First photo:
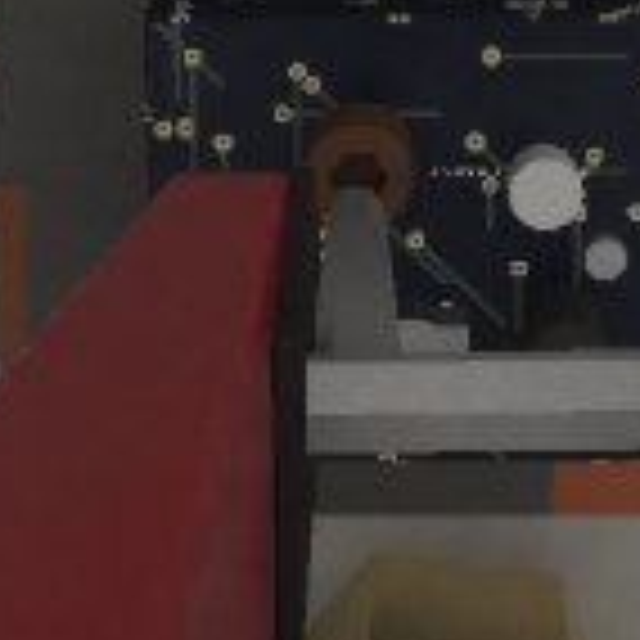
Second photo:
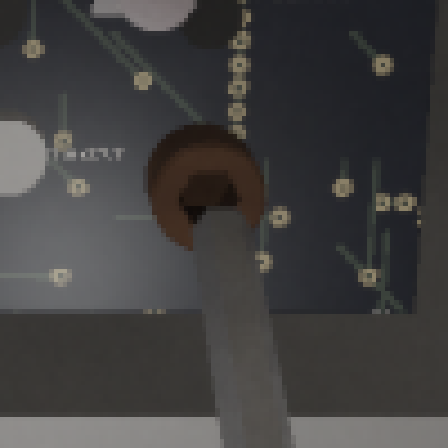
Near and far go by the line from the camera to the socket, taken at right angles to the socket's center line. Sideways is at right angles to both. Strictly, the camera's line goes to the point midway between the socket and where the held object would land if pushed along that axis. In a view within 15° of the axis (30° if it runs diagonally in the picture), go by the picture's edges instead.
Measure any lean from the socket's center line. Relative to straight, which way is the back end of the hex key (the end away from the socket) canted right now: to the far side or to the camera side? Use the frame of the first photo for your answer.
Camera side
